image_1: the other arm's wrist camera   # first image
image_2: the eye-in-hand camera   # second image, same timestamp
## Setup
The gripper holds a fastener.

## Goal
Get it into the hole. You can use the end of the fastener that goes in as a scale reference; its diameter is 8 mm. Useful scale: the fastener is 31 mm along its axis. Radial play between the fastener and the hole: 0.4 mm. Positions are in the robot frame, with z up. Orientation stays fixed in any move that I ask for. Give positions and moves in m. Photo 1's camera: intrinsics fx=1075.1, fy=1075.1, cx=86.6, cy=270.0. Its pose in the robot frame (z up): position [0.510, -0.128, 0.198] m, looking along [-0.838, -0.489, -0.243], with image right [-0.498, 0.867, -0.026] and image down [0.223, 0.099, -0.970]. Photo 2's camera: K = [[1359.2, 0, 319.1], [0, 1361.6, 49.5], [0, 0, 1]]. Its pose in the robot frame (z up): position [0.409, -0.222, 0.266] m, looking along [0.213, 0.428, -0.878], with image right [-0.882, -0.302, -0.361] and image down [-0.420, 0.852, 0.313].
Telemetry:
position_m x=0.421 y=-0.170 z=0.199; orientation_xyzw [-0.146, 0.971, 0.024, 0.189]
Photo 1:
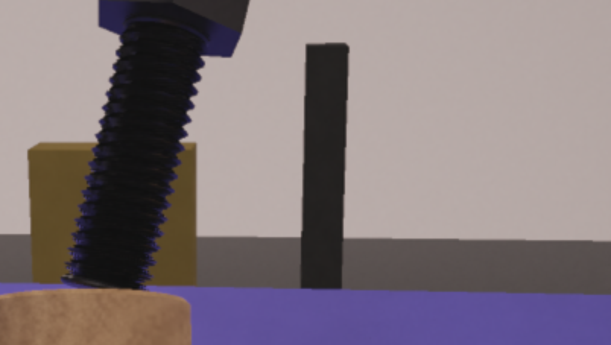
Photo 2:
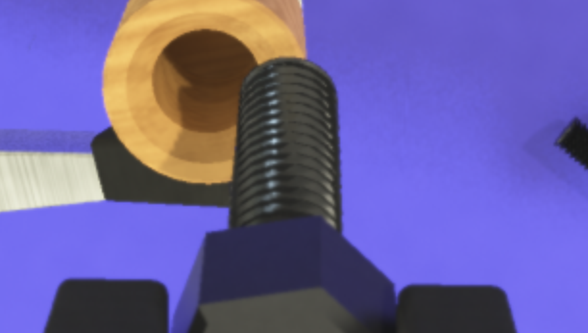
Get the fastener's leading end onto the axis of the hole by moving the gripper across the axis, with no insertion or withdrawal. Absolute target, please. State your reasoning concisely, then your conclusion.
Now at x=0.421 y=-0.170 z=0.199
Move by x=0.006 y=0.002 z=0.003
x: 0.421 + 0.006 = 0.427
y: -0.170 + 0.002 = -0.168
z: 0.199 + 0.003 = 0.202
=> x=0.427 y=-0.168 z=0.202
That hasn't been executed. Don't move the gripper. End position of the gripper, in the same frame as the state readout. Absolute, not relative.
x=0.421 y=-0.170 z=0.199
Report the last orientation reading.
[-0.146, 0.971, 0.024, 0.189]
